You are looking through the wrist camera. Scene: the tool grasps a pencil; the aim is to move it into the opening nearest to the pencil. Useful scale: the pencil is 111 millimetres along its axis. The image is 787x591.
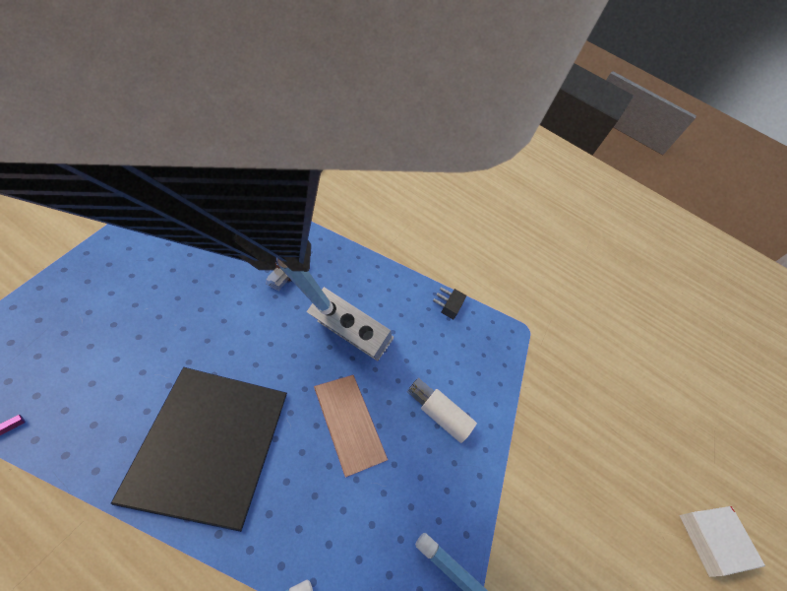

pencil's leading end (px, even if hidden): [326, 308]
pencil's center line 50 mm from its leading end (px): [310, 288]
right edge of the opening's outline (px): [336, 308]
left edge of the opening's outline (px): [321, 308]
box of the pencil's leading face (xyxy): [320, 302, 331, 313]
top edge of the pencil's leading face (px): [326, 302]
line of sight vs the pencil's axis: 16°
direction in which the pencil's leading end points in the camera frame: [0.01, 0.24, 0.97]
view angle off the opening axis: 14°
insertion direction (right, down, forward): [0.02, 0.20, 0.98]
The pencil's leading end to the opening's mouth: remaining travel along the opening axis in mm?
Unclear from nearly end-on: about 0 to 23 mm. A look from the side would help.
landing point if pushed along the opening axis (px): [327, 309]
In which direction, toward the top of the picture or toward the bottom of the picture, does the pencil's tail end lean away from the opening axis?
up
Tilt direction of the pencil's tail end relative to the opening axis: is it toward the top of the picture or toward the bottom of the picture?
up
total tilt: 2°
